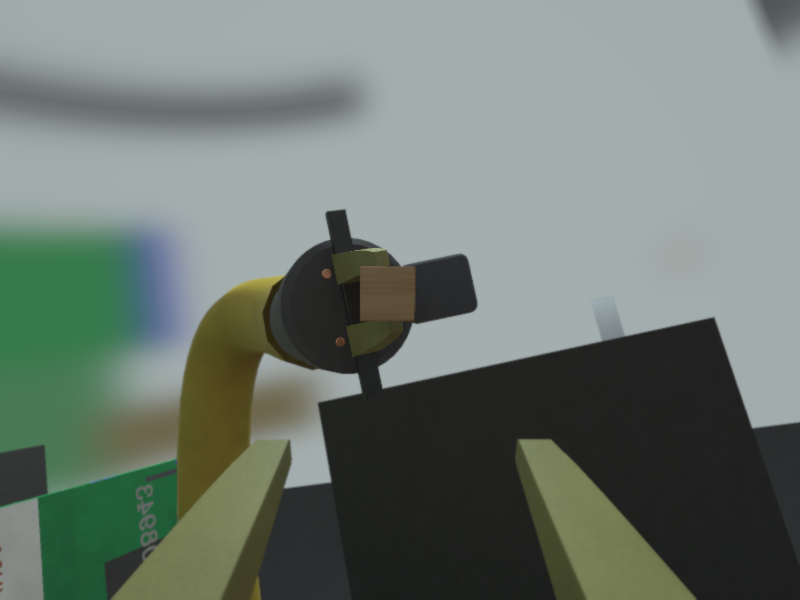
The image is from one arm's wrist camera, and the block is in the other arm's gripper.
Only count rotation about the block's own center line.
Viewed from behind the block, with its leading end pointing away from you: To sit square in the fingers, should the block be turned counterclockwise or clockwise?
clockwise
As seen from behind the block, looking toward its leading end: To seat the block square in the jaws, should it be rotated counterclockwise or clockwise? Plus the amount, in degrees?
clockwise, 12 deg
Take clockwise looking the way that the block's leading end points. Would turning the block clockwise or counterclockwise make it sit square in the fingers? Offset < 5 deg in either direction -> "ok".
clockwise
